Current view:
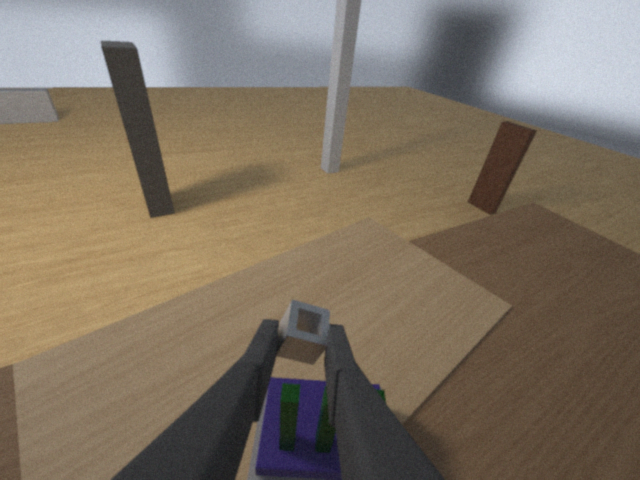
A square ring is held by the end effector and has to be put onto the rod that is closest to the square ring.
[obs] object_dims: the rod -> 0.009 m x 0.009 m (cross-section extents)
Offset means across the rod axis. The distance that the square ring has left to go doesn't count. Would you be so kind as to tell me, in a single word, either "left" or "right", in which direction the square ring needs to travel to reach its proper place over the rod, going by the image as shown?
left
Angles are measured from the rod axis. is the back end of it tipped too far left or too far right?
right
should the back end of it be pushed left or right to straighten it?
left
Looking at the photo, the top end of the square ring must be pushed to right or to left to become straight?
left
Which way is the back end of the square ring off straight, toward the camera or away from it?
Toward the camera, by 4°.
